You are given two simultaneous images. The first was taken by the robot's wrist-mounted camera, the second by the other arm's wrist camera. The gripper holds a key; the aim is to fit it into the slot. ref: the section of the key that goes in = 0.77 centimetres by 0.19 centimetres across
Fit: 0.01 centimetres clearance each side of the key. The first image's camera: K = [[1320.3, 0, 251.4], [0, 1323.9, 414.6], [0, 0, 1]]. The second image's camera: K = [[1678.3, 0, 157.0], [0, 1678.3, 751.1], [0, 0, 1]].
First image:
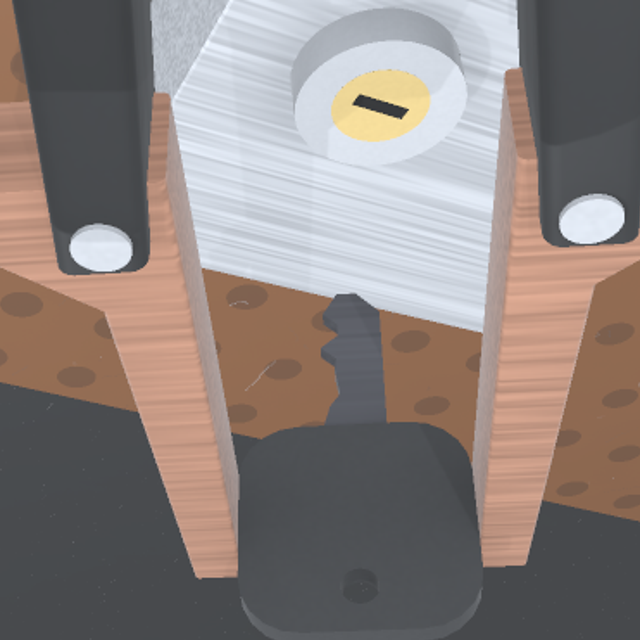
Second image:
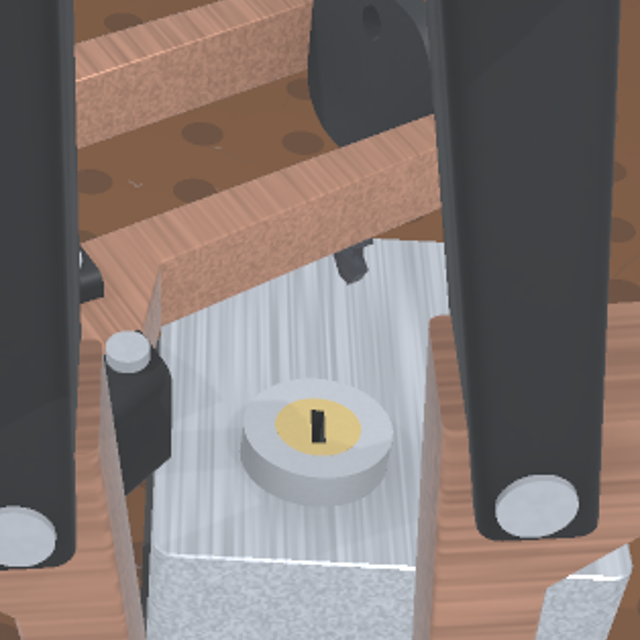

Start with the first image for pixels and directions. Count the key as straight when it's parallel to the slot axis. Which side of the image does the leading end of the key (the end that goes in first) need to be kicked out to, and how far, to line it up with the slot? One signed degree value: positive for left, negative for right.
4°

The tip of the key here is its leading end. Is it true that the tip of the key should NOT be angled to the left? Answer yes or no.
no

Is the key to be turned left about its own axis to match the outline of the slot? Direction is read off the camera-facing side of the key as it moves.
No

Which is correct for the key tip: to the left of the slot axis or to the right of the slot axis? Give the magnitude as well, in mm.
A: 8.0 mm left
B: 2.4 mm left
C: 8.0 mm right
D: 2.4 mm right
A

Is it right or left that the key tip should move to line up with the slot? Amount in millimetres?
Right, 8.0 mm

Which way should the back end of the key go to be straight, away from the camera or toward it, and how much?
Away from the camera, 5 degrees.

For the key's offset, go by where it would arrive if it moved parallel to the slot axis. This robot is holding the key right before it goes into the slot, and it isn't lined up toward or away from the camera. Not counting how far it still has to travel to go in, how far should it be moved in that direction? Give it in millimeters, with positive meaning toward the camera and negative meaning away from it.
-5.9 mm
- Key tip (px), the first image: (346, 298)
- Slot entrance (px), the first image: (380, 106)
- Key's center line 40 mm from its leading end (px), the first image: (360, 596)
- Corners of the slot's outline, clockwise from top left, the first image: (359, 93), (409, 108), (401, 119), (351, 104)
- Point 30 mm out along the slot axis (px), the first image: (410, 282)
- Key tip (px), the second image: (349, 277)
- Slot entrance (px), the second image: (318, 426)
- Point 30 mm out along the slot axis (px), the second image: (342, 265)
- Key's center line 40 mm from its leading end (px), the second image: (382, 14)
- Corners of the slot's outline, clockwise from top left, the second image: (310, 409), (324, 410), (325, 443), (312, 443)
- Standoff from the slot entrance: 35.1 mm
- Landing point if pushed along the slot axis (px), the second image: (319, 469)
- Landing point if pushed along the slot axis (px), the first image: (317, 86)

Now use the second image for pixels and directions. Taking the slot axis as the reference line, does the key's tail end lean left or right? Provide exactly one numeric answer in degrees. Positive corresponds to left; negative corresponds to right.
1

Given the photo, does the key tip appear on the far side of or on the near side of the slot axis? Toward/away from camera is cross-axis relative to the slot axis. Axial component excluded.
Near side

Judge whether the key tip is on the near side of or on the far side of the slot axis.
Near side
